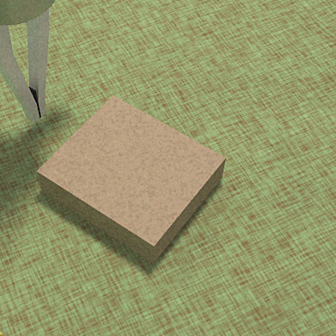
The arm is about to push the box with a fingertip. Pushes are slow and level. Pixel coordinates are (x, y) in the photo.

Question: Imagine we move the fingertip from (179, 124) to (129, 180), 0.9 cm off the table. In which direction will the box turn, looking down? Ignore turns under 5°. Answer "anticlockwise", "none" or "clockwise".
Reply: none
